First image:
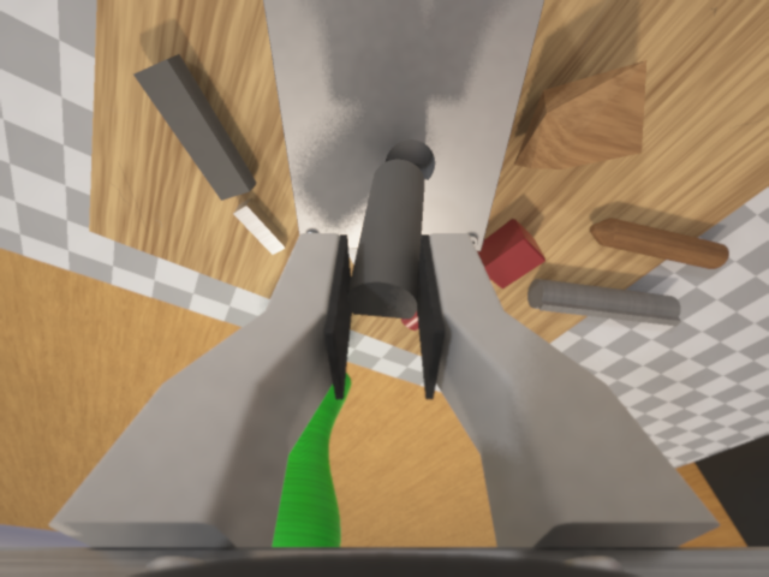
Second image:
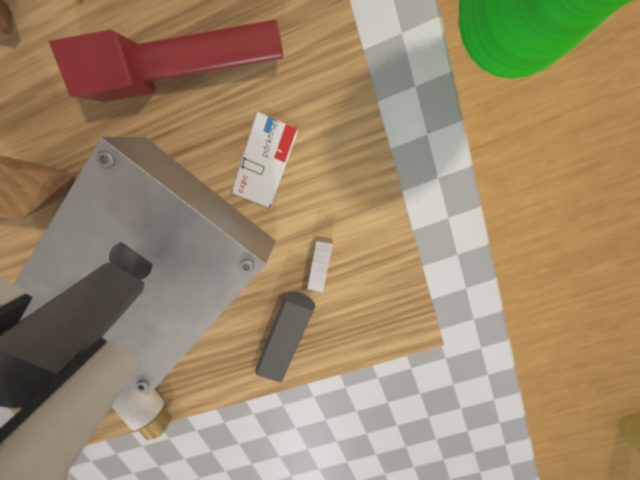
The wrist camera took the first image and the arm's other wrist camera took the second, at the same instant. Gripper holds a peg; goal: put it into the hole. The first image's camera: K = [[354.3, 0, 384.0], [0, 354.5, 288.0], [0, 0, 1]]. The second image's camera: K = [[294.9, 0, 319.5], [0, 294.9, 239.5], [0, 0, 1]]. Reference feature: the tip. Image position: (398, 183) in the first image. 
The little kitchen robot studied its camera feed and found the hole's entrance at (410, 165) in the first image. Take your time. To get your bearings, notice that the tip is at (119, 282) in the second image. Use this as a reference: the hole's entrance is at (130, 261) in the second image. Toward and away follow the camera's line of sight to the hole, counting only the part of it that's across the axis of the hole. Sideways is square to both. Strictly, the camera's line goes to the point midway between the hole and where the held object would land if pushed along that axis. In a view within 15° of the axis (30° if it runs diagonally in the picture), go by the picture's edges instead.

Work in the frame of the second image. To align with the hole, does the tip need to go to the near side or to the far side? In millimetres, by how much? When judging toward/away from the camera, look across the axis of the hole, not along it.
Far side, 1.7 mm
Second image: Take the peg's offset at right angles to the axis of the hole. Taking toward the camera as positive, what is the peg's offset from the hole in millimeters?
1.7 mm
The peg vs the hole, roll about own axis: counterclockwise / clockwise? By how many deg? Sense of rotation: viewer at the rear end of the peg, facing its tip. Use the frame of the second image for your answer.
Counterclockwise, 1.6°
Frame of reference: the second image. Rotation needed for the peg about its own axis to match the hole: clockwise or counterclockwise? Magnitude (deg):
Clockwise, 1.6°
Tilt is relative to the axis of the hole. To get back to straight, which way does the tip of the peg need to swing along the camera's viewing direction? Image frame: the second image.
Toward the camera
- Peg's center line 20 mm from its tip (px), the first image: (392, 223)
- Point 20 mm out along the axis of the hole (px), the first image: (413, 191)
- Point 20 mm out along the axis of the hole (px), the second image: (95, 284)
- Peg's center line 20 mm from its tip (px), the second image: (89, 308)
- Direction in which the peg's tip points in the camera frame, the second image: [-0.17, -0.28, 0.95]
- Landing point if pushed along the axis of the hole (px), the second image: (140, 267)
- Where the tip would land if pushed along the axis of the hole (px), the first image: (397, 166)
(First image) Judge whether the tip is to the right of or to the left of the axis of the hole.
Left
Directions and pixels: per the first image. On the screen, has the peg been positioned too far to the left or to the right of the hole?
It has been positioned too far to the left.
